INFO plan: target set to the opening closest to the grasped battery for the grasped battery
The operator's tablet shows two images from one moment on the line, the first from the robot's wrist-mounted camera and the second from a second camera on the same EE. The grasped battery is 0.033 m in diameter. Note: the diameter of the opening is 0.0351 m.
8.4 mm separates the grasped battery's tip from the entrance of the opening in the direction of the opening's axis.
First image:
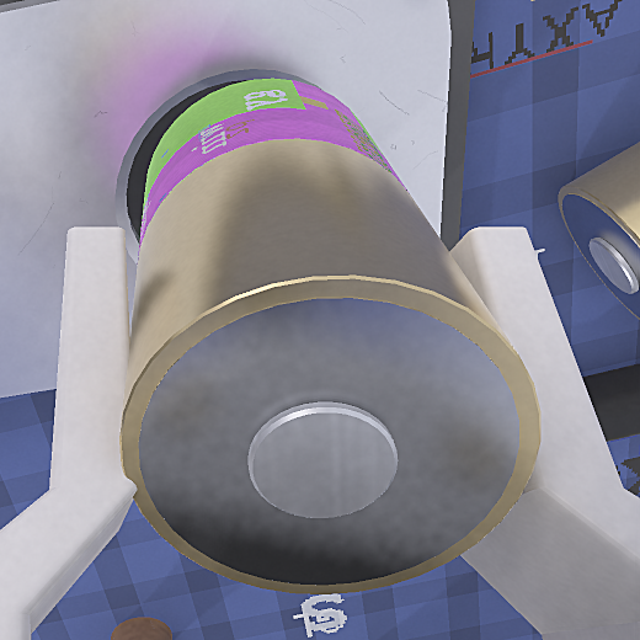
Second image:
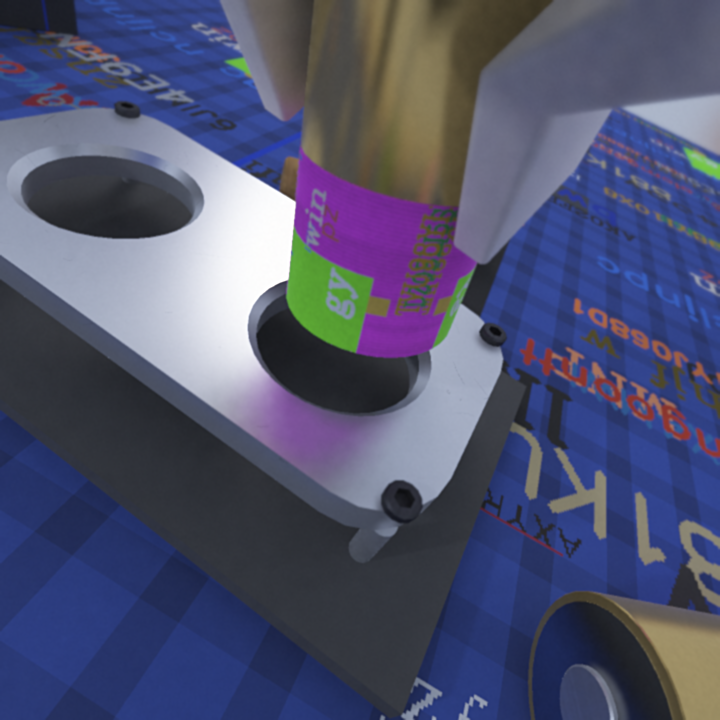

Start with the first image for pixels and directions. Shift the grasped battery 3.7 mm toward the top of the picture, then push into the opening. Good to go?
Not yet. That move goes the wrong way. Swing the grasped battery's rear end 9° right, pivoting on its leading end. Move the grasped battery 3.7 mm toward the bottom of the picture. Then slide it straight in.
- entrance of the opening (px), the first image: (238, 196)
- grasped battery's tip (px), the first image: (258, 192)
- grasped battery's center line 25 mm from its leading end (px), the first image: (275, 266)
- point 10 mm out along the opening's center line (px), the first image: (253, 220)
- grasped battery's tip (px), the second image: (370, 303)
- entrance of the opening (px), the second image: (343, 337)
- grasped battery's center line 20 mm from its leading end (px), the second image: (393, 206)
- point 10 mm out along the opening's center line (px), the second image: (358, 301)
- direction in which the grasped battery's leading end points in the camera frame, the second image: [-0.19, 0.73, 0.65]
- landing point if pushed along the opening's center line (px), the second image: (357, 332)
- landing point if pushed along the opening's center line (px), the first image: (245, 173)
